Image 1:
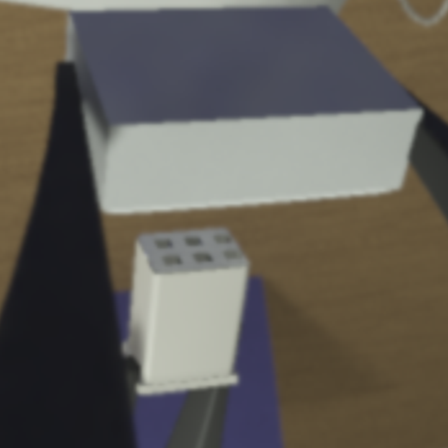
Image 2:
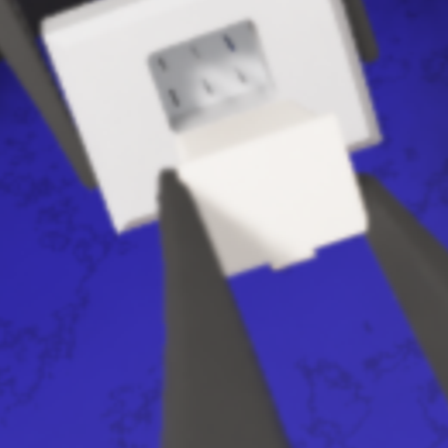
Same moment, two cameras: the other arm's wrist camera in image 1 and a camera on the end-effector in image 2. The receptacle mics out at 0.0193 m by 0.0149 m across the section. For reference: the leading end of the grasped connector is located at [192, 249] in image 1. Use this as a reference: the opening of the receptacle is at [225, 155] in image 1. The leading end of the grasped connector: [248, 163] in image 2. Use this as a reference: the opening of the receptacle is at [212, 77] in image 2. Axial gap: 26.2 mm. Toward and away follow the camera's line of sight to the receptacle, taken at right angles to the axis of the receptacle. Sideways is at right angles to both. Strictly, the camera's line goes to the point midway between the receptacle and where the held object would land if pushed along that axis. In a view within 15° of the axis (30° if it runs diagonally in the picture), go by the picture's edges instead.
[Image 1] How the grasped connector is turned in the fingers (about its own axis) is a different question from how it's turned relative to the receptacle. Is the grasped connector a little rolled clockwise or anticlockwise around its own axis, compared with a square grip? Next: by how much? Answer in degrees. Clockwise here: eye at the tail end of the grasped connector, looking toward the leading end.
Anticlockwise, 21°
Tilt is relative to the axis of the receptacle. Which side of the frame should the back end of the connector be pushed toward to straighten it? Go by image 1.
Left
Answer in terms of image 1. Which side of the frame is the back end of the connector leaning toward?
Right
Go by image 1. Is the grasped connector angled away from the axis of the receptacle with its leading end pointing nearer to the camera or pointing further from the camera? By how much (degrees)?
Further, 9°
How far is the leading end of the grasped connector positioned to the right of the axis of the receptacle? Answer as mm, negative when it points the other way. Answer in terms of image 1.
-3.0
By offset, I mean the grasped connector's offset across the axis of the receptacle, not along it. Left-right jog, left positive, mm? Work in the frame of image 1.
-3.0 mm
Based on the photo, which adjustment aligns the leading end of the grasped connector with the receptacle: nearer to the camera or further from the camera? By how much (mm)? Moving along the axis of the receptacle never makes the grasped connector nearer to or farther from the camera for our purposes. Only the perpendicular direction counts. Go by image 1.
Nearer, 6.3 mm
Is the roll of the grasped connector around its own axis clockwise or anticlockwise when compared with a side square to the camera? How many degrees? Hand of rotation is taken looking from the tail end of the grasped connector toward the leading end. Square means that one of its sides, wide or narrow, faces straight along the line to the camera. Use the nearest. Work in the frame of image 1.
Clockwise, 20°
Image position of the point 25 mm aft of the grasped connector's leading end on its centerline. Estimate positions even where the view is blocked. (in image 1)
[180, 354]
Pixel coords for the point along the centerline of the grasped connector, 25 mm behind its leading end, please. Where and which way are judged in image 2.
[271, 193]
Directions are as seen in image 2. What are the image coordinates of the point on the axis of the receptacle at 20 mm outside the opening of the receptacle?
[231, 108]
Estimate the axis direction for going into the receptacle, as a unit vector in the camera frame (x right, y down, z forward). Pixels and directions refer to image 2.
[0.08, -0.36, 0.93]
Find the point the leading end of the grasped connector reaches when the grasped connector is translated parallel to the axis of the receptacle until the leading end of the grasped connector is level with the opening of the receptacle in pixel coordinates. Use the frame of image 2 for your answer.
[223, 115]
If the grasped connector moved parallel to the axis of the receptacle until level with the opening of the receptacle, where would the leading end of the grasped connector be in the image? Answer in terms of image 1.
[211, 132]
